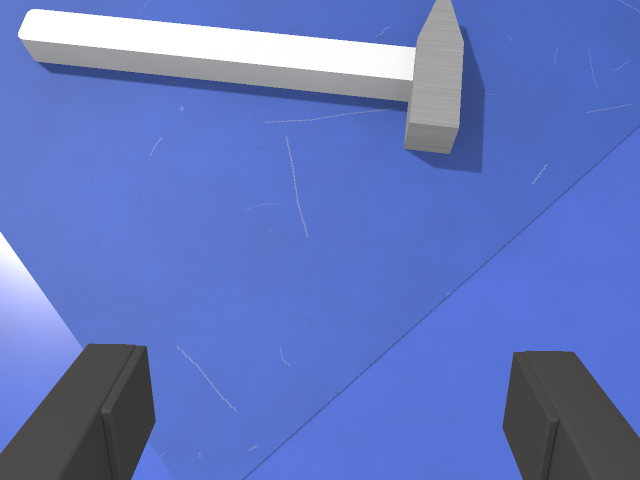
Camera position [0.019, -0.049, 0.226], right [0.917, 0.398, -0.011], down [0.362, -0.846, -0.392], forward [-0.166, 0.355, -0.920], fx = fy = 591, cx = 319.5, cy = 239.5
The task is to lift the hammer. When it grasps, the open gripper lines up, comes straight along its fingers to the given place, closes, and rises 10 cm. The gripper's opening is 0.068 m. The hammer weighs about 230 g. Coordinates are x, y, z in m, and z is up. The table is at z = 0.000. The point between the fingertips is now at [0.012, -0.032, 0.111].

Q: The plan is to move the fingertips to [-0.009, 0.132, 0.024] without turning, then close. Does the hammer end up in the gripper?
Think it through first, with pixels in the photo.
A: Open fingertips: [354, 44] and [512, 45]
Their height above the table: 0.024 m
Way in: clear.
The fingers overlap it by 0.004 m from their tips.
Width at the pads: 0.020 m
Once gripped, the pads press on it about 10° from head-on.
Weight: about 230 g
Center of mass: [405, 75]
The pads can hold that.
Answer: Yes
